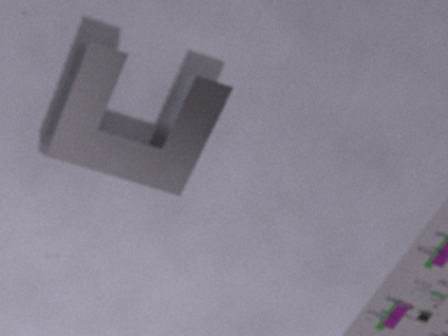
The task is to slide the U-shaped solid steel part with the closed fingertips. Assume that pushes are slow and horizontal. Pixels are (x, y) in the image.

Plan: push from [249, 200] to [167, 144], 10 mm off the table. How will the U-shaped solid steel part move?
It slides along with almost no turn.
